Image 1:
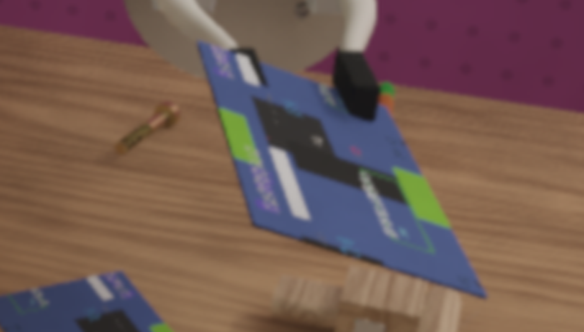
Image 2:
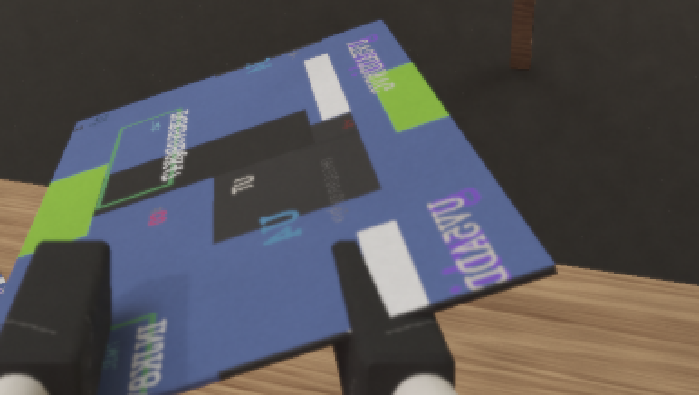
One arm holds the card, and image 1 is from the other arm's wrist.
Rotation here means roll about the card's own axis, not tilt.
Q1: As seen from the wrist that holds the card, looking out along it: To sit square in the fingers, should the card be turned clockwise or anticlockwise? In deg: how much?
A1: clockwise, 19°

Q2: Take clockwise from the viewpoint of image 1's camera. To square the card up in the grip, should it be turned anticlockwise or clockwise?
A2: anticlockwise
